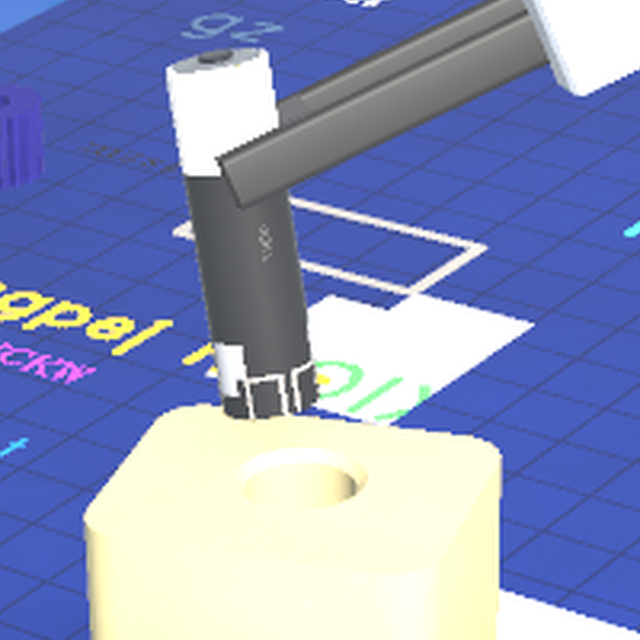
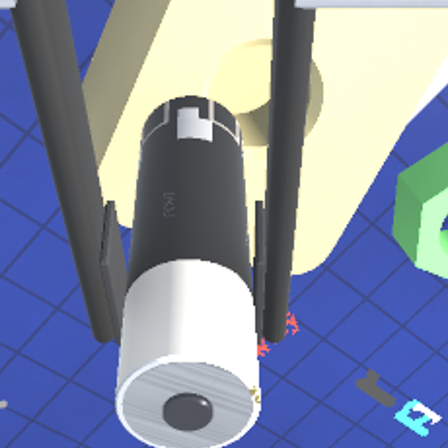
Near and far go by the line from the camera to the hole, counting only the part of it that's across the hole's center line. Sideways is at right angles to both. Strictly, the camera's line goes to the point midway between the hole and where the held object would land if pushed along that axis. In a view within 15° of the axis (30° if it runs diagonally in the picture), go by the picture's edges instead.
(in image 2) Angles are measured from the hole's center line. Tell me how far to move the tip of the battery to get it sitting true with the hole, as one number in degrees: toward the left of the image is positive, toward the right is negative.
13°
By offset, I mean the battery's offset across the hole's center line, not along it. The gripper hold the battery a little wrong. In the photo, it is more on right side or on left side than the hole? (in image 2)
Left side
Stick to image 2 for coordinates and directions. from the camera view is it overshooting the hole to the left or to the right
to the left
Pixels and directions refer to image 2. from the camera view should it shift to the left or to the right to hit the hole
to the right
